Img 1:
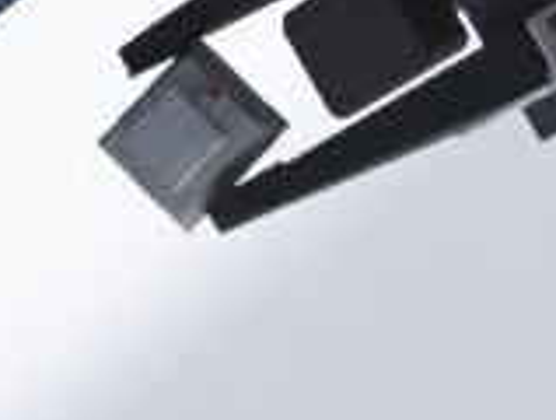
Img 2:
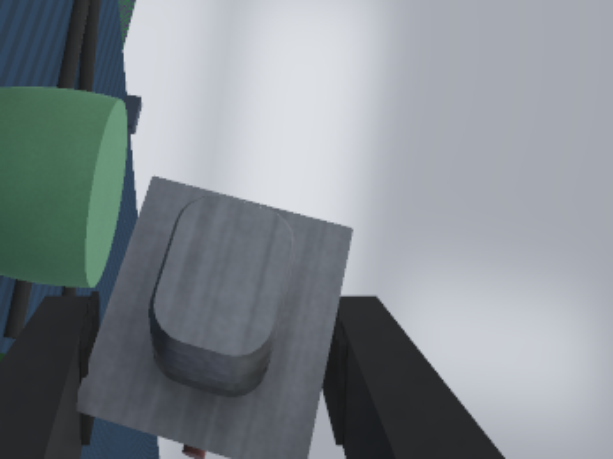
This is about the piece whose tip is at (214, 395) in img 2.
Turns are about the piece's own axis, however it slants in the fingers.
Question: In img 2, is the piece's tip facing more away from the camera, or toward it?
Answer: Away

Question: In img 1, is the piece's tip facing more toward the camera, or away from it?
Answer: Toward

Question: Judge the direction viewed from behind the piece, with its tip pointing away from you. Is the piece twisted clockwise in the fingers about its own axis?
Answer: Yes
